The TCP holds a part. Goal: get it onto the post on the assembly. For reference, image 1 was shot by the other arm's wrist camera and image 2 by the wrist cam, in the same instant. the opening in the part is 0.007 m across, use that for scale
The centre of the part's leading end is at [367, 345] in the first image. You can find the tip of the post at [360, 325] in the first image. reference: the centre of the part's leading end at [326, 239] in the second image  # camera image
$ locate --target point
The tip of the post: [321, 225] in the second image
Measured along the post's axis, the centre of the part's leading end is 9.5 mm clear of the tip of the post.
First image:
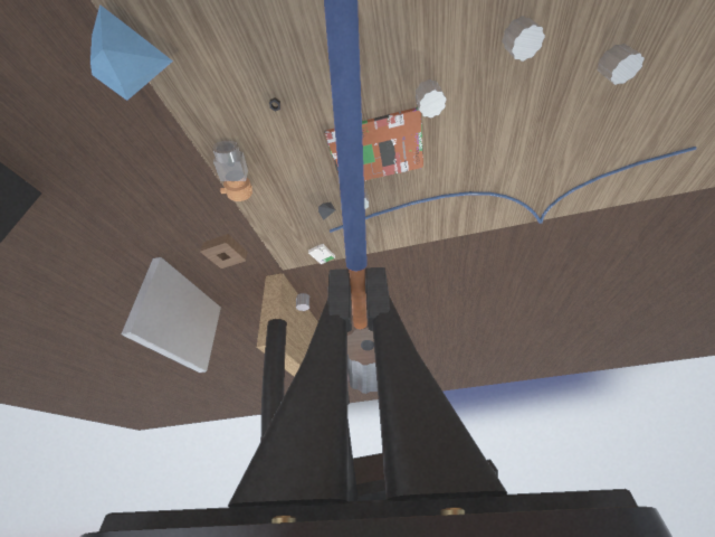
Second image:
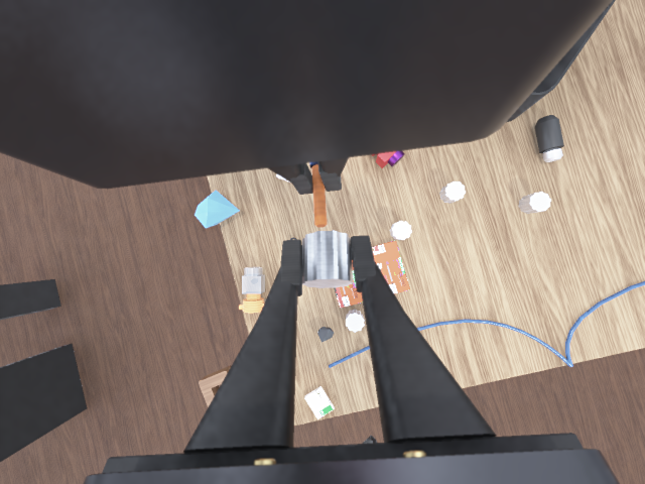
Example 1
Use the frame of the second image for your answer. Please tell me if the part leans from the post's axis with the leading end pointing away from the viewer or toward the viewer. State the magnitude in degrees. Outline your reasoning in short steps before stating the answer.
If it were straight, the part would be seen about 71° from end-on
It's seen about 70° from end-on
Its back end leans 71 - 70 = 1° toward the viewer, so its leading end points away from the viewer
Answer: 1 degree away
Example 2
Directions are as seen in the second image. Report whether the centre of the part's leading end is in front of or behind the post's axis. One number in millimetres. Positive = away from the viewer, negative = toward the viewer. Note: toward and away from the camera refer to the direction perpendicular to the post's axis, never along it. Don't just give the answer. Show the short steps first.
The second image: leading end at [326, 239], post at [321, 225]
The first image: leading end at [367, 345], post at [360, 325]
Let g be the gap along the axis, d the offset away from the second image's camera, and s the offset to the right in the second image
s ≈ 2.5 mm
In the second image it looks 6.9 mm out along the axis: 0.93 g + 0.37 d = 6.9
In the first image it looks 10.0 mm out along the axis: 0.68 g - 0.73 d - 0.09 s = 10.0
Solving: g = 9.5 mm, d = -5.2 mm
Answer: -5.2
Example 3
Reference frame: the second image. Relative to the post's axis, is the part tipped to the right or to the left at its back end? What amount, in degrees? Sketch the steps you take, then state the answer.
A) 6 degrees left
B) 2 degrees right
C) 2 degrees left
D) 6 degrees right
Leading end at [326, 239]
20 mm back along its center line: [327, 278]
If it were straight, that would be at [328, 278]
The difference has a component of 1.6 px to the left
At about 2.06 px/mm, that's 1.6 / 2.06 = 0.8 mm
Its back end leans asin(0.8 / 20) = 2° that way, so its leading end points to the right
Answer: C
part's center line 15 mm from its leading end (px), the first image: [367, 364]
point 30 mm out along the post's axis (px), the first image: [362, 362]
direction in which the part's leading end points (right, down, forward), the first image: [-0.01, -0.82, -0.58]
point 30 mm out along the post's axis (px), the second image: [324, 281]
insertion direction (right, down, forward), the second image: [-0.06, -0.95, 0.31]
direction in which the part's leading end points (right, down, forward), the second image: [-0.02, -0.94, 0.33]
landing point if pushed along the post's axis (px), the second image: [325, 221]
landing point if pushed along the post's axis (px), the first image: [367, 332]
